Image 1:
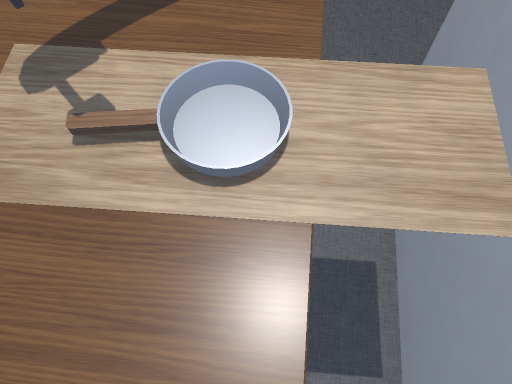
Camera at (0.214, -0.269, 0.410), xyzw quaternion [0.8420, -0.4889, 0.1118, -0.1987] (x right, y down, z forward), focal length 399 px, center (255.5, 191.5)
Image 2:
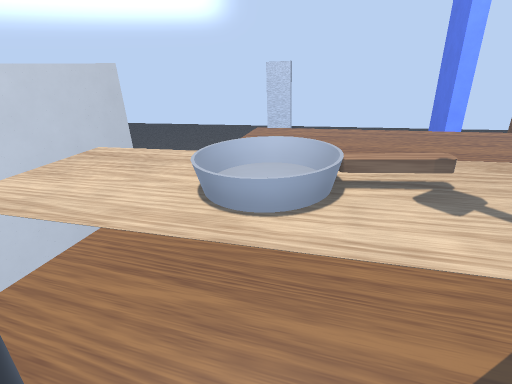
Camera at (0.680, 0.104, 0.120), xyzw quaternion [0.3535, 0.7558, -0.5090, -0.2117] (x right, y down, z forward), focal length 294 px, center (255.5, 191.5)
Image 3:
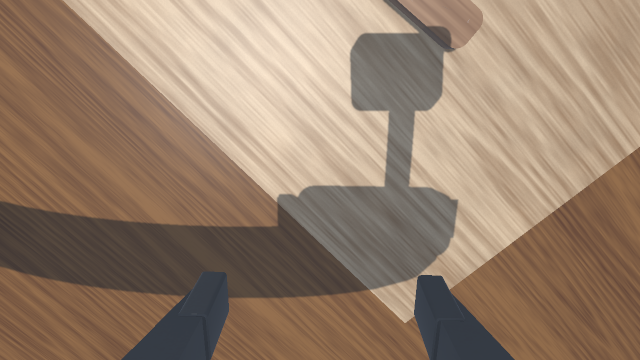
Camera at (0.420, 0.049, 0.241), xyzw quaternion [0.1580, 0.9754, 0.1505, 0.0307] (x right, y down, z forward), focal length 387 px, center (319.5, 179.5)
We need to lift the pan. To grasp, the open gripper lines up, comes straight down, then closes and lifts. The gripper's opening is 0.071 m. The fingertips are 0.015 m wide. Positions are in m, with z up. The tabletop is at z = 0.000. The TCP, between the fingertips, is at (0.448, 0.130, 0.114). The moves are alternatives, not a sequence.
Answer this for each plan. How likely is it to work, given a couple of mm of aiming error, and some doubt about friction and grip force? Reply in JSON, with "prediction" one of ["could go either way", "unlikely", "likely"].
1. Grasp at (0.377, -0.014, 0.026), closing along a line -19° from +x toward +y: {"prediction": "unlikely"}
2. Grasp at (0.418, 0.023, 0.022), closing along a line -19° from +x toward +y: {"prediction": "unlikely"}
